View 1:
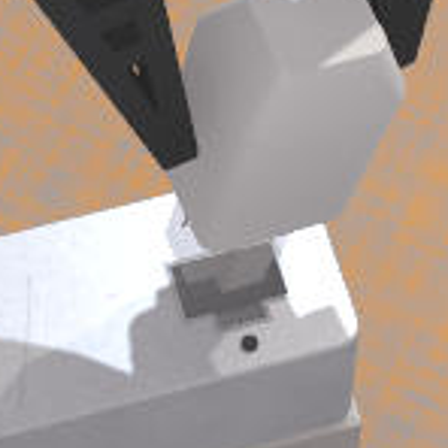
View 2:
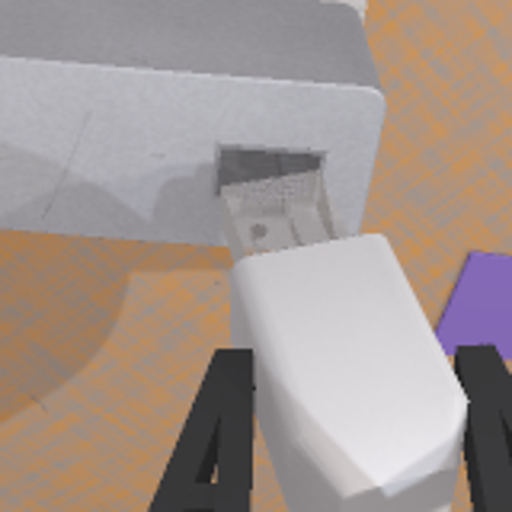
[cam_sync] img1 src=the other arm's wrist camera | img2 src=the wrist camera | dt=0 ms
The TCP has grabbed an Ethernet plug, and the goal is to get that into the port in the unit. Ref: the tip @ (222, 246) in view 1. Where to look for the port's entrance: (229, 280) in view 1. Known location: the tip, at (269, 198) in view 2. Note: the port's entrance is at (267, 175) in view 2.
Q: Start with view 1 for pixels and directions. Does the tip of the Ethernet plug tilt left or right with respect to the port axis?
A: left
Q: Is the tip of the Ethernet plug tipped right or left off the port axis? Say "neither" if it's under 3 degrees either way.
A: left
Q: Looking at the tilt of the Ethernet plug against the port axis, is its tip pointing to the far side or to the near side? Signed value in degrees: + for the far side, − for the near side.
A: 1
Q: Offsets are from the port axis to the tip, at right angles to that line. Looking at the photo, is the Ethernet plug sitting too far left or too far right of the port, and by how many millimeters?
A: Too far left, 1 mm
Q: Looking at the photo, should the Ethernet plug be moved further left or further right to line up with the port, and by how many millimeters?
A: Further right, 1 mm
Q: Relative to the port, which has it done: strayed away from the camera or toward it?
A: away
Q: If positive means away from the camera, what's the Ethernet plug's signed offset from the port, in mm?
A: +1 mm
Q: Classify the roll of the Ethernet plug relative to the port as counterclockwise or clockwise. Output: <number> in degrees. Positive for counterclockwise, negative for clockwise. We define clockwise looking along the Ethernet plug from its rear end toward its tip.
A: 8
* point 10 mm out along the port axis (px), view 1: (227, 237)
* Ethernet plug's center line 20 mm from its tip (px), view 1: (260, 155)
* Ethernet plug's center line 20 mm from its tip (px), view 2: (320, 322)
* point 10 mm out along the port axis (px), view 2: (274, 226)
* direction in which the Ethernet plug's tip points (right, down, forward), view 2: [-0.25, -0.50, 0.83]
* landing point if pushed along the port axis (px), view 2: (266, 167)
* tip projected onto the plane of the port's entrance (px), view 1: (223, 272)
